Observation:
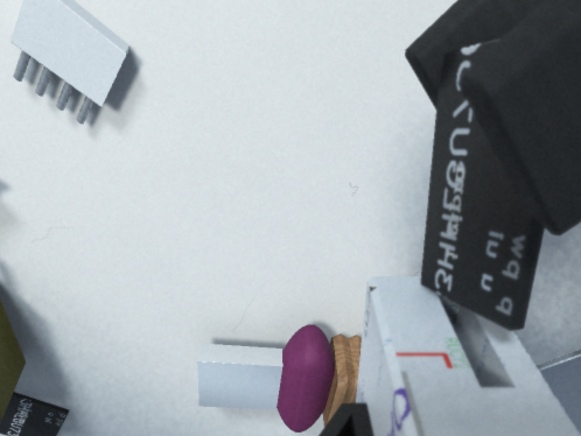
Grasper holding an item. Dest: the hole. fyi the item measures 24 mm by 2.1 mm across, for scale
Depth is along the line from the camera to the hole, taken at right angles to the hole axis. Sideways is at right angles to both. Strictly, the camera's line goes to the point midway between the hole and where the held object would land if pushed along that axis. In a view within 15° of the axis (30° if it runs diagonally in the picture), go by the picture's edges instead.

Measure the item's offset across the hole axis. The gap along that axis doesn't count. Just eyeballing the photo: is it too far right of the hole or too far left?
It's too far left.
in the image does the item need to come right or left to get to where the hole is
right
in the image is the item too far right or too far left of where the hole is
too far left
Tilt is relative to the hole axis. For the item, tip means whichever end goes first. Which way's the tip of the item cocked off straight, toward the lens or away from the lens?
Toward
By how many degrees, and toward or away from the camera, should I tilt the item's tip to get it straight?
9 degrees, away from the camera.
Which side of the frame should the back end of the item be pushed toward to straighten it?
Right
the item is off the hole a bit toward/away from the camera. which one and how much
away, 4.4 mm
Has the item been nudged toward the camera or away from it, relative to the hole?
Away from it
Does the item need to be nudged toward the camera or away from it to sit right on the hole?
Toward it
